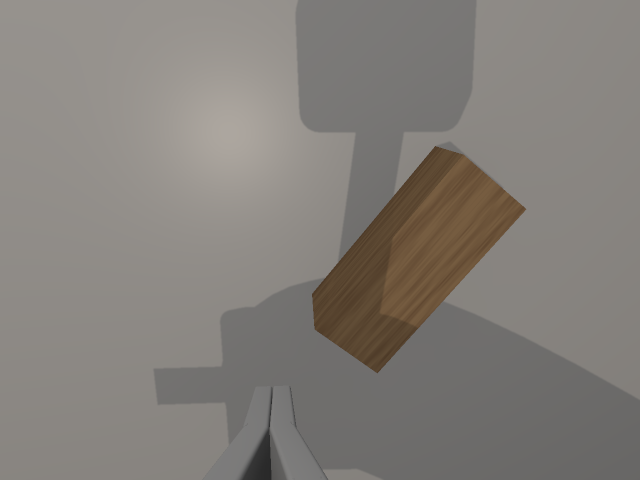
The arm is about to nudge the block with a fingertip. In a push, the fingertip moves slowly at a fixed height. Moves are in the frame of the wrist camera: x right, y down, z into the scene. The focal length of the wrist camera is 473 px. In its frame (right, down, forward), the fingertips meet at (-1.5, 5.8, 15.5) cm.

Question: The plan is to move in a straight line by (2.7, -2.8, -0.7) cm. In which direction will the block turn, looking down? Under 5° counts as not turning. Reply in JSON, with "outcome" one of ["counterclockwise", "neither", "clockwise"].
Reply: {"outcome": "neither"}

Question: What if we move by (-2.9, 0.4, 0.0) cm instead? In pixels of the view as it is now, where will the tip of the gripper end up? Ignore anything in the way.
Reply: (183, 429)

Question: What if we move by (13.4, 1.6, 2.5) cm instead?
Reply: (634, 436)
